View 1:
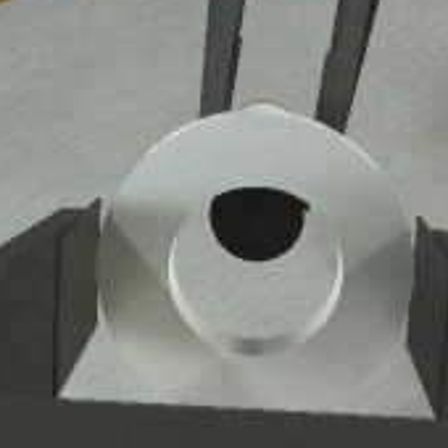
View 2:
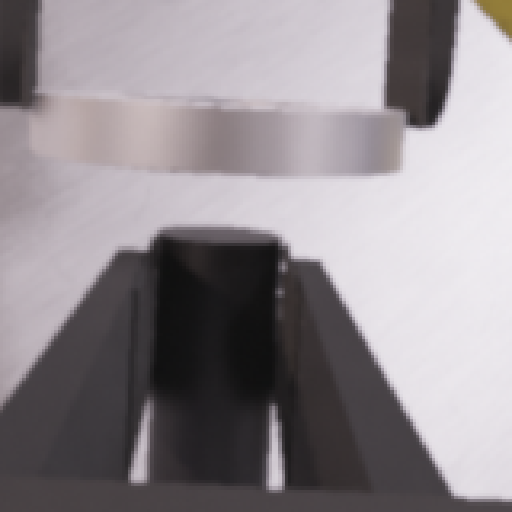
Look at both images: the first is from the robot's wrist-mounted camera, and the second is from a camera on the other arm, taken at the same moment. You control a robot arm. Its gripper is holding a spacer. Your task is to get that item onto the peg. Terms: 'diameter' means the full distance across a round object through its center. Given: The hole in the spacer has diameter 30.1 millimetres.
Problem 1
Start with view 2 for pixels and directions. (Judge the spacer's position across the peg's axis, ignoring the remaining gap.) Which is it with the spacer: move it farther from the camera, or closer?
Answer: Move it closer to the camera, 6 mm.
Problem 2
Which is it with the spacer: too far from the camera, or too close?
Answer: Too far from the camera, 6 mm.
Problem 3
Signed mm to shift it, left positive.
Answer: -1 mm
